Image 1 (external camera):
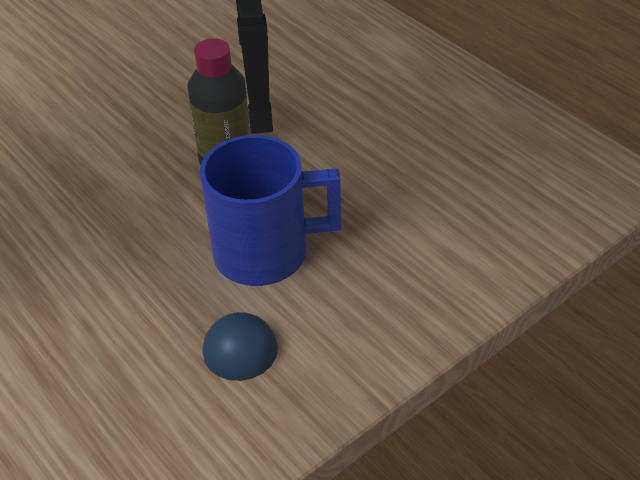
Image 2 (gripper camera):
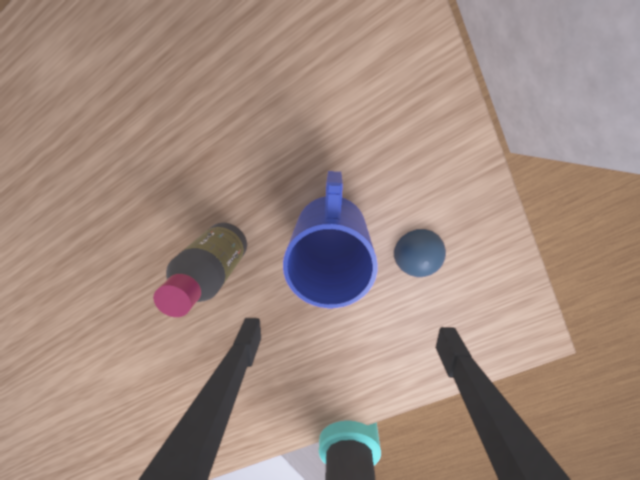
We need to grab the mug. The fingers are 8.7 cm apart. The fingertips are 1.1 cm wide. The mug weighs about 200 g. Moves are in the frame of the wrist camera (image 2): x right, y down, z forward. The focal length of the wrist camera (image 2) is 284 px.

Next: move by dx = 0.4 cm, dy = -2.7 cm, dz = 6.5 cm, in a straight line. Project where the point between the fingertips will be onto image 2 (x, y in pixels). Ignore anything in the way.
(343, 266)

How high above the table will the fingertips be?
9.9 cm

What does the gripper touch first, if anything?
Nothing

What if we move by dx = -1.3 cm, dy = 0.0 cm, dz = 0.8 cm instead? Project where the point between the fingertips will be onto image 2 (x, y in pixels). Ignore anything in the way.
(321, 327)

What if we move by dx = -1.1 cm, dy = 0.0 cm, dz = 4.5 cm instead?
(323, 310)
